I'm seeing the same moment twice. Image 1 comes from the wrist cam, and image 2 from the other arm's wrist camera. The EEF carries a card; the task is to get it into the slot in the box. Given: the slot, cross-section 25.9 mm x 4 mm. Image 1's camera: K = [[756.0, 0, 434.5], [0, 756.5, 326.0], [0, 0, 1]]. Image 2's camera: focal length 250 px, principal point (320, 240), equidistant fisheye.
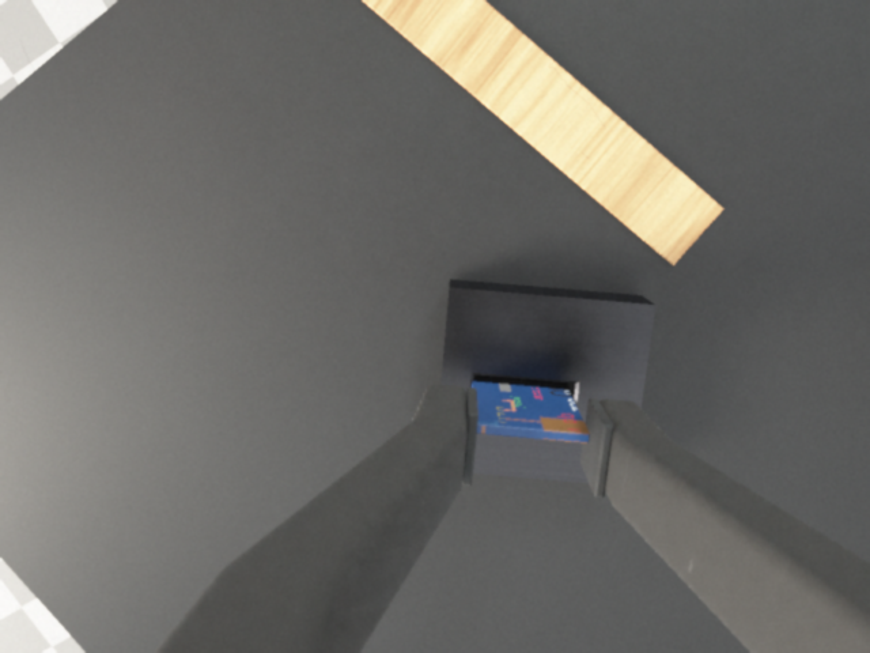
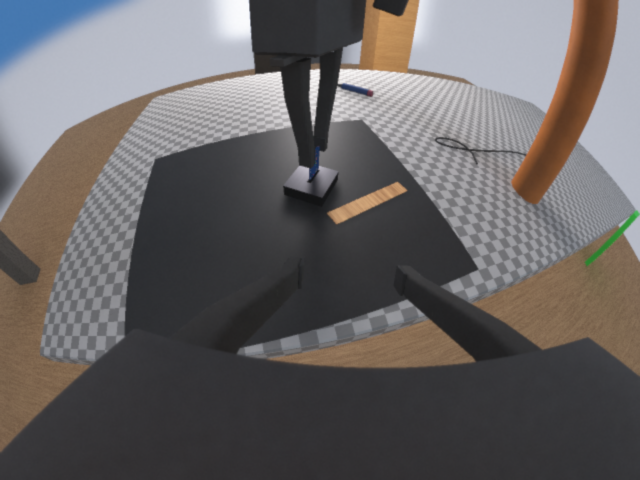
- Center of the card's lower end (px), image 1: (519, 389)
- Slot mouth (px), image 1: (524, 387)
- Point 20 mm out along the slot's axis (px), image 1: (531, 412)
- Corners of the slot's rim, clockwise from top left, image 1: (473, 375), (576, 384), (574, 399), (472, 390)
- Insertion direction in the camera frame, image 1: [0.03, -0.21, 0.98]
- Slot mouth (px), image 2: (313, 175)
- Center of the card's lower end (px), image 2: (313, 173)
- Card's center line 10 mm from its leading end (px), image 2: (314, 166)
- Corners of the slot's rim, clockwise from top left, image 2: (316, 169), (319, 170), (310, 182), (307, 181)
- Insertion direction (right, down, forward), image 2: [-0.03, 0.59, 0.81]
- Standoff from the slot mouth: 0.24 cm
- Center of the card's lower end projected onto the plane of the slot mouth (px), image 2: (313, 175)
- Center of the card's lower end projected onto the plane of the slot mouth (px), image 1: (519, 386)
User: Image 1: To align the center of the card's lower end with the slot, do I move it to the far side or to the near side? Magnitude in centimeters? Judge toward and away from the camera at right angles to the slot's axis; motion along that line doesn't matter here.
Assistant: 0.05 cm to the far side
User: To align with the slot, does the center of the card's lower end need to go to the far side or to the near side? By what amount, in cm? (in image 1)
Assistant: 0.05 cm to the far side
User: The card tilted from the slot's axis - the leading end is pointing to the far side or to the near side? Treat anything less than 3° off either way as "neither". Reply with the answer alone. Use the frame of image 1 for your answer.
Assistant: neither
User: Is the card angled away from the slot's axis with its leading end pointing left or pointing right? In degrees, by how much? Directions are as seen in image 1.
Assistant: 0°
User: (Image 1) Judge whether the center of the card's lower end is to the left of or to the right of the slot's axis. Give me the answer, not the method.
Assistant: Left
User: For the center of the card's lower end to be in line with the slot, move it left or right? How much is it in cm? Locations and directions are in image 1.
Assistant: 0.12 cm right
